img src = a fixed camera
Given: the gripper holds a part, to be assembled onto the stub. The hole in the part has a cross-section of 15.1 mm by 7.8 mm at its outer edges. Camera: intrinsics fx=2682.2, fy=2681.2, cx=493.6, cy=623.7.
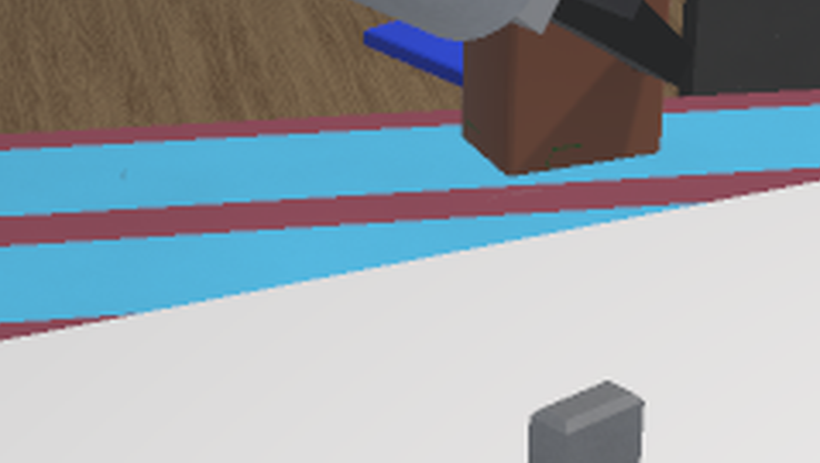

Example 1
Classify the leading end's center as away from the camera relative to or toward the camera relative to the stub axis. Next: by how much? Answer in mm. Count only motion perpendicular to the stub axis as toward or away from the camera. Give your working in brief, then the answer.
Leading end at (560, 144), stub at (587, 399)
Gap along the axis ≈ 29.6 mm
Pushed straight on, it lands at (550, 355)
Its miss has a component of 42.2 px away from the camera
Scale that way ≈ 3.63 px/mm
Offset = 42.2 / 3.63 = 11.6 mm
=> Away, 11.6 mm
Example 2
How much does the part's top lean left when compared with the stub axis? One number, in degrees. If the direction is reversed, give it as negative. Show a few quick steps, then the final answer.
Leading end at (560, 144)
10 mm back along its center line: (563, 68)
If it were straight, that would be at (563, 68)
The difference has a component of 0.1 px left
At about 8.14 px/mm, that's 0.1 / 8.14 = 0.0 mm
Its top leans asin(0.0 / 10) = 0° that way
=> 0
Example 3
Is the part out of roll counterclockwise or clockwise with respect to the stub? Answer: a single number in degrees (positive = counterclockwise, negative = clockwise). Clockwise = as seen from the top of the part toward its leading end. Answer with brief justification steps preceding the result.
Across its leading end, its midline runs from (482, 157) to (637, 132)
Matched to the stub, that would run from (497, 166) to (621, 123)
So it's rolled about 18° clockwise
=> -18
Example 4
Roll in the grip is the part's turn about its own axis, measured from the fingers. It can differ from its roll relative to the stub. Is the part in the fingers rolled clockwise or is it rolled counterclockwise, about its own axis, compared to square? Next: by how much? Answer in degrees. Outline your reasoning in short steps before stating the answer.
Across its leading end, its midline runs from (482, 157) to (637, 132)
Square in the fingers, that would run from (497, 166) to (621, 123)
So it's rolled about 18° clockwise
=> Clockwise, 18°
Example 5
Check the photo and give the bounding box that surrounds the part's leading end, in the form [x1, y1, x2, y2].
[458, 112, 663, 178]
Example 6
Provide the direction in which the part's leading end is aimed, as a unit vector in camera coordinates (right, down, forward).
[-0.03, 0.84, 0.54]
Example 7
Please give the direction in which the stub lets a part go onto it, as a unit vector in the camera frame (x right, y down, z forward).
[-0.03, 0.84, 0.55]
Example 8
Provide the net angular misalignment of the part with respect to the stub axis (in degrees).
0°
